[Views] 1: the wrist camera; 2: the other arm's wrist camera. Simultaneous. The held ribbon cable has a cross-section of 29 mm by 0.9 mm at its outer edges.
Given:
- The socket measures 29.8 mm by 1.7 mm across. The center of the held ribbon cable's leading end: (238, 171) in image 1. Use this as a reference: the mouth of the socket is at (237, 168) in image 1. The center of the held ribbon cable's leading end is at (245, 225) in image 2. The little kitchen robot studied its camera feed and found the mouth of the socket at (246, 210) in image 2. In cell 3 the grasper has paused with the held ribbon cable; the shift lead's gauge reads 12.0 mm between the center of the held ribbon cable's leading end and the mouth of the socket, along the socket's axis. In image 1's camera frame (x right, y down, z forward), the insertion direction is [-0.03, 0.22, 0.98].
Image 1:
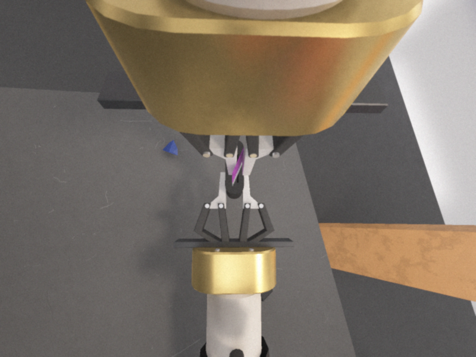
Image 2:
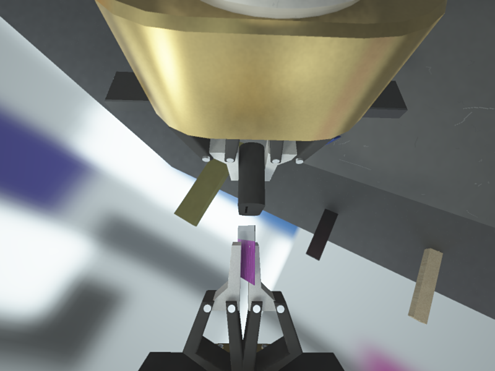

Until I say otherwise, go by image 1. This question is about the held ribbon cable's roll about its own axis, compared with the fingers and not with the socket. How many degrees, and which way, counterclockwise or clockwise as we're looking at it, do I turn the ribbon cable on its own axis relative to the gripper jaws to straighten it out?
23 degrees counterclockwise

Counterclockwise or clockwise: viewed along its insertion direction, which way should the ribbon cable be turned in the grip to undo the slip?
It should be turned counterclockwise in the grip.

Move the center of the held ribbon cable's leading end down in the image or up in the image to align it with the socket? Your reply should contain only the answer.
Up

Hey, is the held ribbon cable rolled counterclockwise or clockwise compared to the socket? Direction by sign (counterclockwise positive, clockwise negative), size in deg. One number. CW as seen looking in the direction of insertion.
-23

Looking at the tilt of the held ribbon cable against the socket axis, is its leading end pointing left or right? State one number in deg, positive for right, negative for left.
0
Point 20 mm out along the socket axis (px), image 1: (238, 161)
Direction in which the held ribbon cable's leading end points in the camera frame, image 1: [-0.03, 0.29, 0.96]
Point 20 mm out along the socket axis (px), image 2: (246, 237)
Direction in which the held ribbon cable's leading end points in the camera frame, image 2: [0.02, -0.97, 0.22]
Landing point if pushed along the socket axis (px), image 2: (246, 208)
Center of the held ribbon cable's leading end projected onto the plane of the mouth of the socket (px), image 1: (238, 174)
